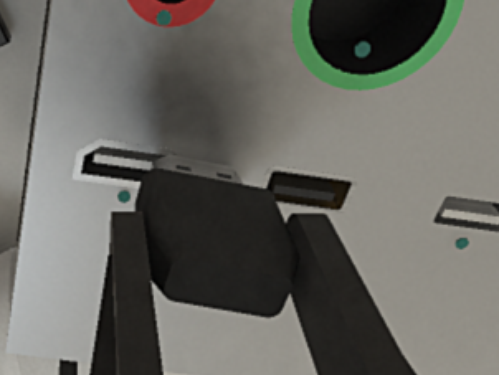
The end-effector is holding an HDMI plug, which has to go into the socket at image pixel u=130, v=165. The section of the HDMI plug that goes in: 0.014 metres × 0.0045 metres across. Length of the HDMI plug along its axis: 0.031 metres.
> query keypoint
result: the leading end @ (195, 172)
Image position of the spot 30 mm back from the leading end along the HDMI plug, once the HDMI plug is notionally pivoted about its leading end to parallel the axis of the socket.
(225, 292)
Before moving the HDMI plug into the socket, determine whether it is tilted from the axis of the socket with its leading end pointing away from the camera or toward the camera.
away
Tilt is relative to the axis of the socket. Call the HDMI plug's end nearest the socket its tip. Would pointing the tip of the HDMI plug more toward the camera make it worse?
No
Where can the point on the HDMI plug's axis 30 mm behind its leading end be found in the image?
(226, 284)
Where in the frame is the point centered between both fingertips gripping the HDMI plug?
(211, 230)
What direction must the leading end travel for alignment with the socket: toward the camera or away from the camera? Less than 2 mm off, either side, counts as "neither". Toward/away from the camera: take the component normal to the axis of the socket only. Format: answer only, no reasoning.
toward
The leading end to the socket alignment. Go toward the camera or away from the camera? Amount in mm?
toward, 3.2 mm
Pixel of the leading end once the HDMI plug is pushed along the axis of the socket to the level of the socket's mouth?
(195, 172)
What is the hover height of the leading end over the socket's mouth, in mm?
0.3 mm
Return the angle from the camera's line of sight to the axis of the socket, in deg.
28.0°
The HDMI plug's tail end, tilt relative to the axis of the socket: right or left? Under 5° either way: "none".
none
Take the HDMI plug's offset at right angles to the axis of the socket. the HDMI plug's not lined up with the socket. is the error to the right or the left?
to the right
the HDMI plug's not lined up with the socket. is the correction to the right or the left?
to the left
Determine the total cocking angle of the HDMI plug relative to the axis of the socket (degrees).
2.3°
